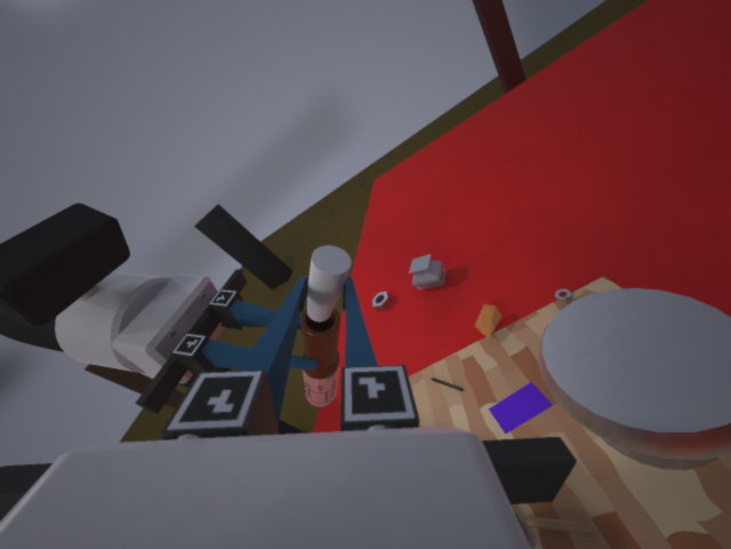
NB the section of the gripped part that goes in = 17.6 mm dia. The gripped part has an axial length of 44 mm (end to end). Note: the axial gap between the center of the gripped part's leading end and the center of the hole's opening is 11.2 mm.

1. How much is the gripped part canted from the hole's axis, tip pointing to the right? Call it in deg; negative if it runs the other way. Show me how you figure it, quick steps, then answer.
Tip at (319, 311)
30 mm back along its center line: (327, 278)
If it were straight, that would be at (318, 277)
The difference has a component of 8.5 px to the right
At about 2.0 px/mm, that's 8.5 / 2.0 = 4.2 mm
Its back end leans asin(4.2 / 30) = 8° that way, so its tip points to the left
So: -8

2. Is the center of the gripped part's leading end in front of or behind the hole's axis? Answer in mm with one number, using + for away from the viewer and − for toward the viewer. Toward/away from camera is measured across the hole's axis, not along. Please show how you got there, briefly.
Tip at (319, 311), hole at (320, 318)
Gap along the axis ≈ 11.2 mm
Pushed straight in, it lands at (319, 321)
Its miss has a component of 3.2 px toward the viewer
Scale that way ≈ 1.38 px/mm
Offset = 3.2 / 1.38 = 2.3 mm
So: -2.3

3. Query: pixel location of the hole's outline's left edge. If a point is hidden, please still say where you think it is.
(305, 319)

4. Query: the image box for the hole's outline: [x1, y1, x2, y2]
[305, 306, 335, 331]

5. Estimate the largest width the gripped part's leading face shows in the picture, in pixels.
24 px

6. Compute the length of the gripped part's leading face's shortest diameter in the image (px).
20 px

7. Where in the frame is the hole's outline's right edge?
(335, 318)

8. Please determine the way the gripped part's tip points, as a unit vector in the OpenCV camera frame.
[-0.25, 0.65, 0.72]

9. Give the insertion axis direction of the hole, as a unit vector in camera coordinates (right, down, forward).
[-0.11, 0.67, 0.74]
